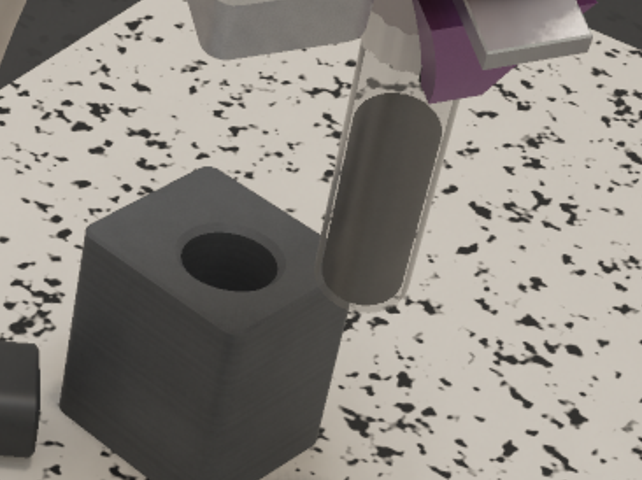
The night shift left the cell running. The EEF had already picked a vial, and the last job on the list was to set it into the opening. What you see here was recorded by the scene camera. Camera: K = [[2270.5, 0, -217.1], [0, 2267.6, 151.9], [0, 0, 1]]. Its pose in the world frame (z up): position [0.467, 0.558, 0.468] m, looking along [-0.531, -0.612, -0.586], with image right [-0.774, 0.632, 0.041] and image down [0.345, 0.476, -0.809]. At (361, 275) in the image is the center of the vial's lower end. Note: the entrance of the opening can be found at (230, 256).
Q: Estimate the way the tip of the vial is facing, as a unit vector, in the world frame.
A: [-0.29, -0.17, -0.94]
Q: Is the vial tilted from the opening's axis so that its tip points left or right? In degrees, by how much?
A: right, 0.8°
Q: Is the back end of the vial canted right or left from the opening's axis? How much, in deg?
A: left, 0.8°
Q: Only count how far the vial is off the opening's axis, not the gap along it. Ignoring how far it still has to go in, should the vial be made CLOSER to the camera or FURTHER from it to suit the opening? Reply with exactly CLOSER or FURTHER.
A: FURTHER
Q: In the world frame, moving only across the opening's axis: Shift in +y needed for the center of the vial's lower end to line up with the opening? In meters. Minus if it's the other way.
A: -0.0421
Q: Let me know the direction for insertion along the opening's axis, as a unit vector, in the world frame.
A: [0.00, 0.00, -1.00]
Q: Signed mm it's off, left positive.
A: -35.7 mm
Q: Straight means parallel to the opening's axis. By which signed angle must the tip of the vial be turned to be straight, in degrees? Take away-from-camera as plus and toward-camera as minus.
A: -19.4°
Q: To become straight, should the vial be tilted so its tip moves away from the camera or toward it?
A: It should be tilted so its tip moves toward the camera.
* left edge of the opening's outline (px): (182, 245)
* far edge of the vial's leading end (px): (368, 241)
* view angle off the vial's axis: 33.7°
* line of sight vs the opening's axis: 52.9°
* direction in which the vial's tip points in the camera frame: [0.08, 0.58, 0.81]
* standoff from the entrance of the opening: 0.0204 m
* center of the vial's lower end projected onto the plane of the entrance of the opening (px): (347, 332)
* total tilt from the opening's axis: 19.4°
